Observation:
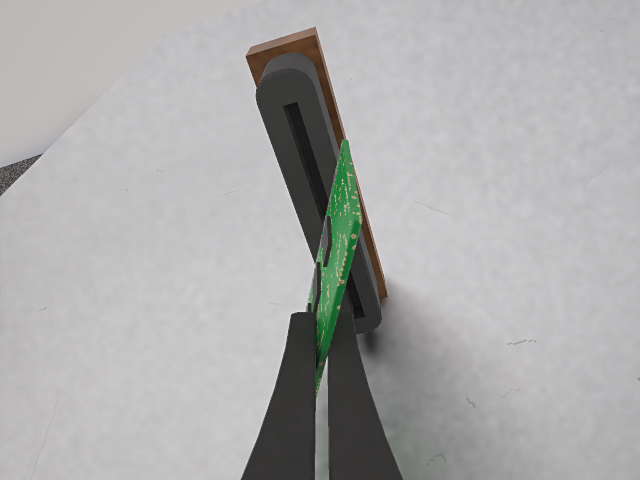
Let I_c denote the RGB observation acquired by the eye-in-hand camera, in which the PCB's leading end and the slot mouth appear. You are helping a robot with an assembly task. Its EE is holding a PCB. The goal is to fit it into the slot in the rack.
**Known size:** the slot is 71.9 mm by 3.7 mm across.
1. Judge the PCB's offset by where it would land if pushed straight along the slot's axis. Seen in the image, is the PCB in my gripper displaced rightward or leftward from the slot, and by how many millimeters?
Leftward, 2.8 mm
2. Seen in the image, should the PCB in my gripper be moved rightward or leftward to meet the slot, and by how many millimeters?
Rightward, 2.8 mm
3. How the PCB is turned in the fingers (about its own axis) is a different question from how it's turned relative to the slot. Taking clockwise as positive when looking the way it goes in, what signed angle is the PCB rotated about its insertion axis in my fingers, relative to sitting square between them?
10°
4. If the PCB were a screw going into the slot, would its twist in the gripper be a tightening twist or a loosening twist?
It would be a tightening twist of 10 degrees.
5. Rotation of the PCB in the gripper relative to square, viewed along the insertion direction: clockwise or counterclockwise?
Clockwise
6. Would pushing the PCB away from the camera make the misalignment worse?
Yes
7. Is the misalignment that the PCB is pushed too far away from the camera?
Yes
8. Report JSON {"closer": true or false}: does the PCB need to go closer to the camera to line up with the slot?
{"closer": true}
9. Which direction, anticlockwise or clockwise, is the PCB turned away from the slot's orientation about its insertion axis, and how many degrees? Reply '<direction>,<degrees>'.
clockwise,26
